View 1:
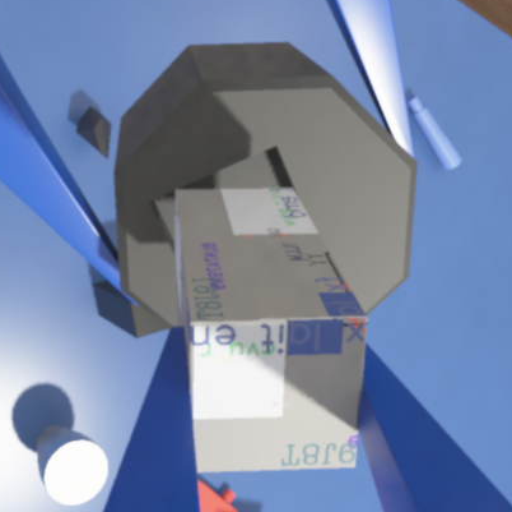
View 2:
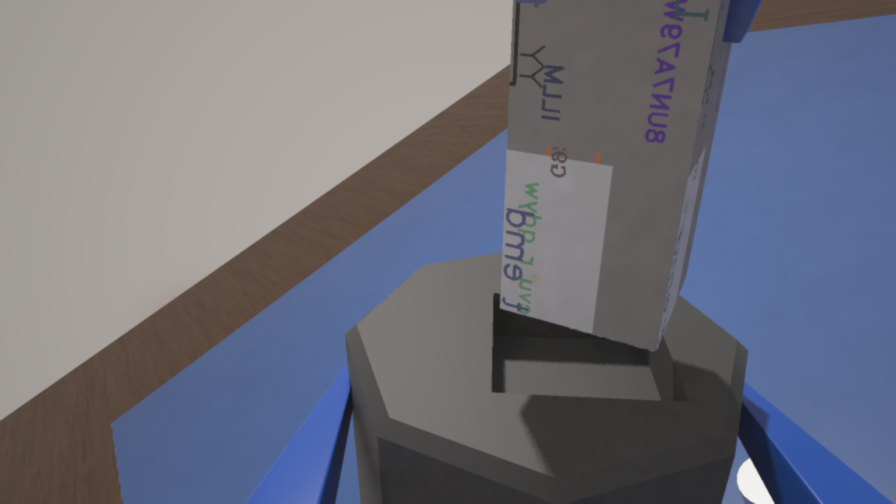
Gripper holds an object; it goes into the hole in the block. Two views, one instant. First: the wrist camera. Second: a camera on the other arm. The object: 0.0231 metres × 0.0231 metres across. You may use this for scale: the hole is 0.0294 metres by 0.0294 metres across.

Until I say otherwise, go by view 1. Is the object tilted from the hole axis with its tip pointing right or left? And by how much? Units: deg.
0°
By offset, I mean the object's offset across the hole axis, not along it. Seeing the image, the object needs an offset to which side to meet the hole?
The right
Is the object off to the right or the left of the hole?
It's off to the left.
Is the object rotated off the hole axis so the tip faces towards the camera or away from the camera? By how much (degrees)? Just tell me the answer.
0°
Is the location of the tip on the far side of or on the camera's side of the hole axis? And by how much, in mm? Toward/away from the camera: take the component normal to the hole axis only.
2.8 mm to the camera's side
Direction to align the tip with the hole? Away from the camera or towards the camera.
Away
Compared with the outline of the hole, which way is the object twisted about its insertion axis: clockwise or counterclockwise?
It's twisted clockwise.
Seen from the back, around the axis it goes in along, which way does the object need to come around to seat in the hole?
Counterclockwise
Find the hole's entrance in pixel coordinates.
x=239, y=233
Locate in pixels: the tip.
x=232, y=243
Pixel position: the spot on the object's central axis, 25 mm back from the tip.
x=247, y=296
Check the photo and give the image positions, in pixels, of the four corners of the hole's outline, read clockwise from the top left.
x=148, y=201, x=276, y=145, x=325, y=263, x=203, y=315
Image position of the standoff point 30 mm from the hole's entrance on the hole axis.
x=257, y=292
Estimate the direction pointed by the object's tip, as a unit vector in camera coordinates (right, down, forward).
[-0.06, -0.33, 0.94]
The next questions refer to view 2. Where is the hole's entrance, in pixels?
x=578, y=340
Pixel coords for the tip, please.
x=596, y=294
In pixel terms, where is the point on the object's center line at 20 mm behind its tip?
x=611, y=174
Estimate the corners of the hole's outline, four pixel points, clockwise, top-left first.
x=493, y=293, x=648, y=298, x=689, y=401, x=491, y=392
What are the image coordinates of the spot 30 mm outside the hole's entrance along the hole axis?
x=597, y=173
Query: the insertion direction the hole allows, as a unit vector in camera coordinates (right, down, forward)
[0.00, 0.89, 0.46]
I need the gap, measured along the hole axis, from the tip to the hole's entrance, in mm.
11.0
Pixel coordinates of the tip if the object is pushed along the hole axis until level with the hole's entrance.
x=589, y=351
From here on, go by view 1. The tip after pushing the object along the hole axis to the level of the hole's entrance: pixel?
x=227, y=224
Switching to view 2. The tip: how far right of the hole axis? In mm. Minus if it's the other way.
+2.0
